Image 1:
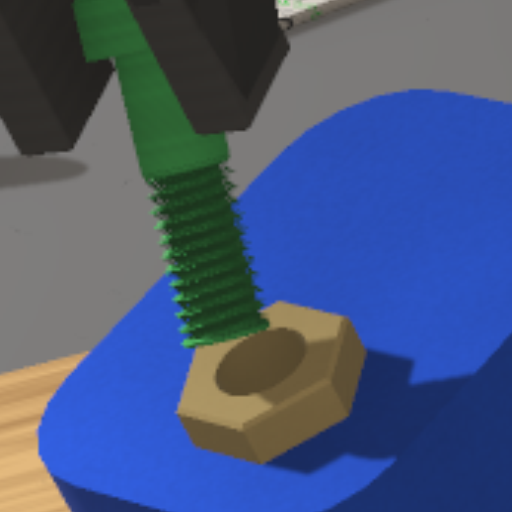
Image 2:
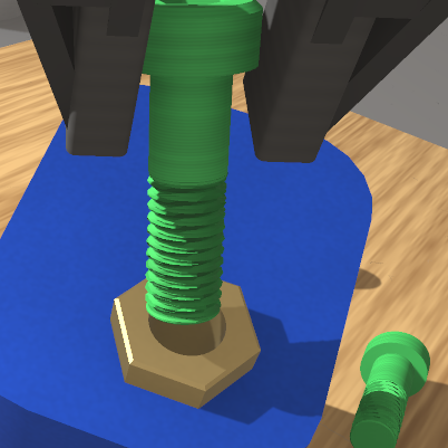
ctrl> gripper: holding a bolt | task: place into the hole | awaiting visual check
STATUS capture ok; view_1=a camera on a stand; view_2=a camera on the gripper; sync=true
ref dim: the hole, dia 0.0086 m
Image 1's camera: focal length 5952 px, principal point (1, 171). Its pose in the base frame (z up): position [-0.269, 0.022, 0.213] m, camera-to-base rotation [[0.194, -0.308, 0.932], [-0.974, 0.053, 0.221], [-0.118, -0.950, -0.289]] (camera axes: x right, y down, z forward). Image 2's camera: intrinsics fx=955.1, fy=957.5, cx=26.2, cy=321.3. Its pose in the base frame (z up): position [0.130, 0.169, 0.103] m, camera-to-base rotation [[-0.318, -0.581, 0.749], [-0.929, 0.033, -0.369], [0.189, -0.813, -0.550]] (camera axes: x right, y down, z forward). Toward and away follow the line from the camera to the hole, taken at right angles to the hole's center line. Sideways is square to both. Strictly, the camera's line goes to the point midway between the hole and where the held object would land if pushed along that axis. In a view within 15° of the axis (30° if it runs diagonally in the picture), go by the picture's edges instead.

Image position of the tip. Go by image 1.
(227, 337)

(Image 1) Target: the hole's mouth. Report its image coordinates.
(260, 361)

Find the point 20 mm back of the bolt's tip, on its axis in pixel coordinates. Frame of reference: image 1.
(172, 107)

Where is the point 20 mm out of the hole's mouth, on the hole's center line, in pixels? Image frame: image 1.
(166, 184)

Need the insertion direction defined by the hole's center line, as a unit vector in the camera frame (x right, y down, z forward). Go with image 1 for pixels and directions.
[0.42, 0.75, 0.51]

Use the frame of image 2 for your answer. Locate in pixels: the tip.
(182, 309)

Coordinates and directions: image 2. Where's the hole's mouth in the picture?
(187, 322)

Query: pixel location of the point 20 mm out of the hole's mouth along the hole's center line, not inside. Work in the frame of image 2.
(226, 203)

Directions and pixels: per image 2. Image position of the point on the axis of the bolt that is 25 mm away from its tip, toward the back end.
(191, 68)

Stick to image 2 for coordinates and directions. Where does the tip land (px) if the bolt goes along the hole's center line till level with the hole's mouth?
(176, 328)

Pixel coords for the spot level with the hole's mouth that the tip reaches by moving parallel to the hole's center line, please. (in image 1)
(244, 370)

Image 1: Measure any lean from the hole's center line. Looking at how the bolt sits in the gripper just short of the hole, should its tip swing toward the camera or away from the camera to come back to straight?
Its tip should swing 28° away from the camera.

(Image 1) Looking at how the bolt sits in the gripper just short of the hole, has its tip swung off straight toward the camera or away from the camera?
Its tip has swung 28° toward the camera.

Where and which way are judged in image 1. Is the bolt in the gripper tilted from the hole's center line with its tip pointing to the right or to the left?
left

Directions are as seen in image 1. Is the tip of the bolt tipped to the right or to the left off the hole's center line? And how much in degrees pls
left, 15°

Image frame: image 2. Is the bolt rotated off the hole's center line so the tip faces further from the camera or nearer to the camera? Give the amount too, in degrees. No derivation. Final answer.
nearer, 28°

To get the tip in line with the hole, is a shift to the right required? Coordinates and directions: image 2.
yes

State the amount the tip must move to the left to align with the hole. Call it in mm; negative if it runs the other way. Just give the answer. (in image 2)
-1
